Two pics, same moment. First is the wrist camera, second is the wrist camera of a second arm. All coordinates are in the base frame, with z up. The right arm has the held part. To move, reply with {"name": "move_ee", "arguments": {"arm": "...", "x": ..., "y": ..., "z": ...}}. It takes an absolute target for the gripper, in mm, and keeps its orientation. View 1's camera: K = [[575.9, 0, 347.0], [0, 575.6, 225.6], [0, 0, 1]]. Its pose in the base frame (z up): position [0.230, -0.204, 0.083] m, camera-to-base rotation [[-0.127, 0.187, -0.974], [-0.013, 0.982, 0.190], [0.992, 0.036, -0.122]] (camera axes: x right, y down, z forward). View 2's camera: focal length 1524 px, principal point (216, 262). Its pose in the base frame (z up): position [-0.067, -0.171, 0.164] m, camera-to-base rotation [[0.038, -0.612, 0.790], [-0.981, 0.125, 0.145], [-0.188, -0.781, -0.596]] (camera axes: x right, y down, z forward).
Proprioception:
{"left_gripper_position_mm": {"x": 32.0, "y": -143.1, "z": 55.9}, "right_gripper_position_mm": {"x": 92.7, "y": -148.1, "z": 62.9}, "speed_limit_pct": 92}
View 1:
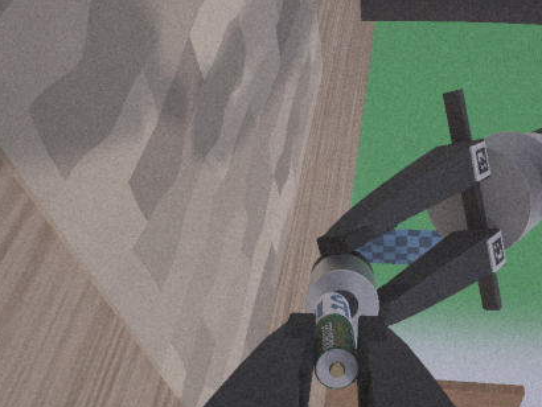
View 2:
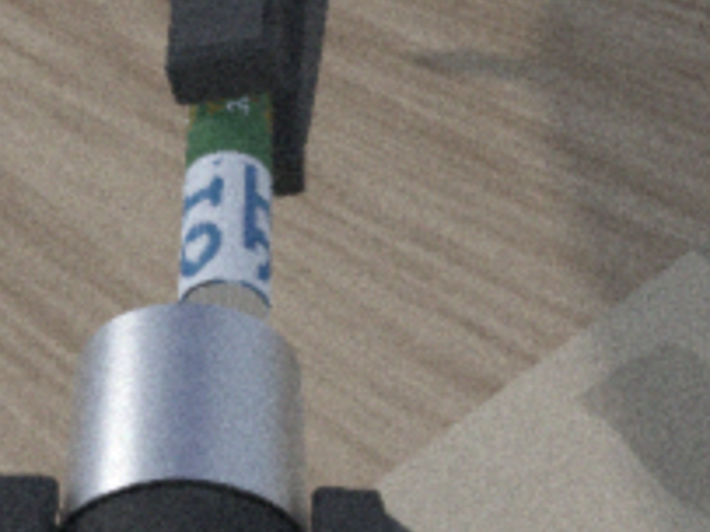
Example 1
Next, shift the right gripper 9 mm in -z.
{"name": "move_ee", "arguments": {"arm": "right", "x": 92.7, "y": -148.1, "z": 53.9}}
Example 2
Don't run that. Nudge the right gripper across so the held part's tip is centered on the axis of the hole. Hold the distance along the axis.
{"name": "move_ee", "arguments": {"arm": "right", "x": 92.3, "y": -144.9, "z": 65.9}}
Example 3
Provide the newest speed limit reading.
92%
